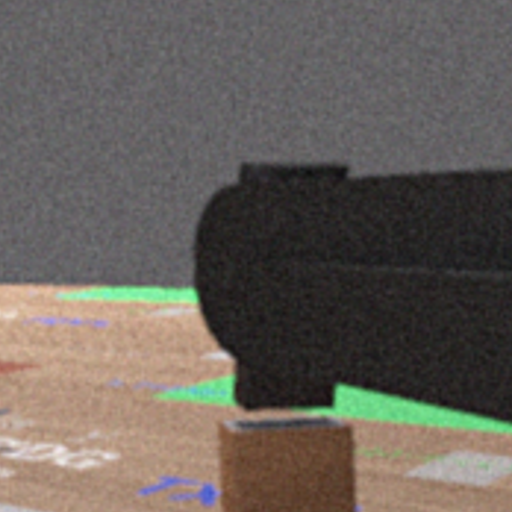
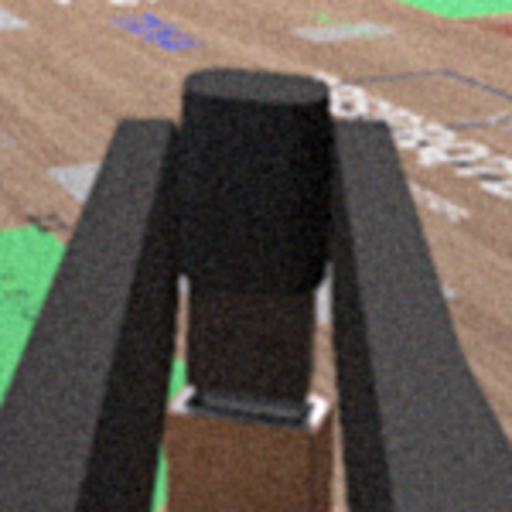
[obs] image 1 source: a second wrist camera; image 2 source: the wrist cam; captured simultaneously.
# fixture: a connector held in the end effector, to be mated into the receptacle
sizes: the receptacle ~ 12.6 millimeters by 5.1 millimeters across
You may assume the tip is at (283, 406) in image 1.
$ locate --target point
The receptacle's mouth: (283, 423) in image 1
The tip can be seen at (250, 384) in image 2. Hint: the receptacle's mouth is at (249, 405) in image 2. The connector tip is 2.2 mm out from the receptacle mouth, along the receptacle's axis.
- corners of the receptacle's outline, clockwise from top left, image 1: (229, 421), (327, 417), (339, 424), (239, 429)
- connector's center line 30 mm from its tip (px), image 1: (293, 171)
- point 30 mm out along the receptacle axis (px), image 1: (274, 188)
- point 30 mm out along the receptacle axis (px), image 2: (247, 107)
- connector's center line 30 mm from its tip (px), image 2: (256, 95)
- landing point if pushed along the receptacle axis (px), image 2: (250, 404)
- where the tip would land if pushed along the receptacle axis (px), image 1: (284, 423)
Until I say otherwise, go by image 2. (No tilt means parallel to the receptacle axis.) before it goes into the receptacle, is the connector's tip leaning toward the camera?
no
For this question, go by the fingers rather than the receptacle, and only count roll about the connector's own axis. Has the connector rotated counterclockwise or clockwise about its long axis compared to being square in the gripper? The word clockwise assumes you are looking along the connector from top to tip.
clockwise
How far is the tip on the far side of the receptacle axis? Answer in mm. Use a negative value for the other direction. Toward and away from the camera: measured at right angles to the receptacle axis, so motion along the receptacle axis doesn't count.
0.0
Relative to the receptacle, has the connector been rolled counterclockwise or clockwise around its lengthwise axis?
counterclockwise
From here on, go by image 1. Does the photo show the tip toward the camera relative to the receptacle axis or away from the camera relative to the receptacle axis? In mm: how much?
away, 0.1 mm
